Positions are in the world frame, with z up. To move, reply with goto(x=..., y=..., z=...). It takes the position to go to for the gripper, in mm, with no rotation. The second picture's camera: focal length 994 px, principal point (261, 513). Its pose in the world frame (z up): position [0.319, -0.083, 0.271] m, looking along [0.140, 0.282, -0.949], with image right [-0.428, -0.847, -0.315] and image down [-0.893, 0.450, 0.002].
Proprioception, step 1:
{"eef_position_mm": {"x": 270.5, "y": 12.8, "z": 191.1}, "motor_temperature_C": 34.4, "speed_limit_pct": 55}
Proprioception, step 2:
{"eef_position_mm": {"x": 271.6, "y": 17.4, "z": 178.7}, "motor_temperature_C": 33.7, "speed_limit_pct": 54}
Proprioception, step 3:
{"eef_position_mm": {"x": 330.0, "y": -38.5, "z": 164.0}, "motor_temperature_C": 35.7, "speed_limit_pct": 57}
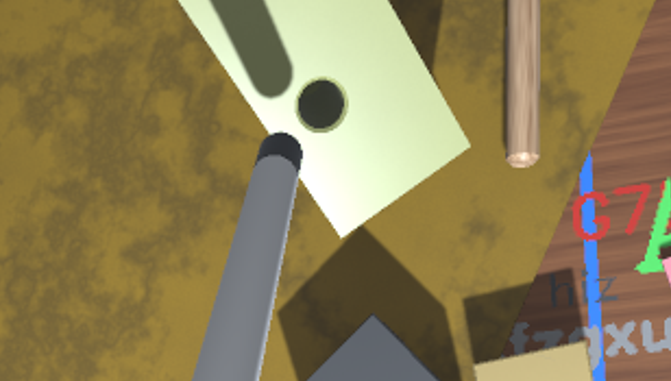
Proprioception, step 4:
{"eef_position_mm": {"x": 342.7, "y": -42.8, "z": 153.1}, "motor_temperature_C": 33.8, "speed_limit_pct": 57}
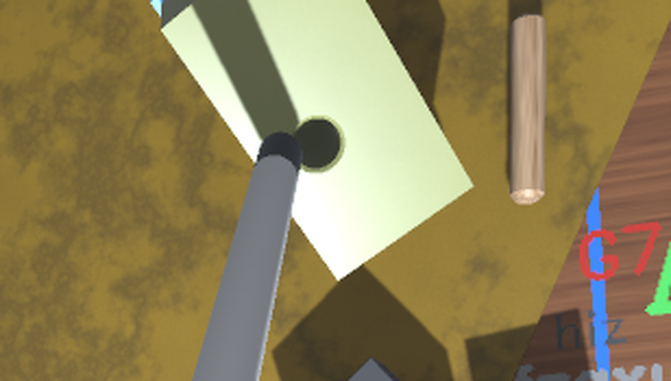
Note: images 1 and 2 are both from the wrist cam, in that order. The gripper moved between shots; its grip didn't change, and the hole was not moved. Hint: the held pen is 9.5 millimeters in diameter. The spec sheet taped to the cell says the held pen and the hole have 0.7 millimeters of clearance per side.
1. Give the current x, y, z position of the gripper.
{"x": 342.7, "y": -42.8, "z": 153.1}
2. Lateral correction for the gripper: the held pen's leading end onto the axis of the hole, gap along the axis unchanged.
goto(x=339.0, y=-50.1, z=149.4)
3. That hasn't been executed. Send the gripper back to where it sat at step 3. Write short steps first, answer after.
Now at {"x": 342.7, "y": -42.8, "z": 153.1}
Move by {"x": -12.7, "y": 4.3, "z": 10.9}
x: 342.7 - 12.7 = 330.0
y: -42.8 + 4.3 = -38.5
z: 153.1 + 10.9 = 164.0
So: goto(x=330.0, y=-38.5, z=164.0)
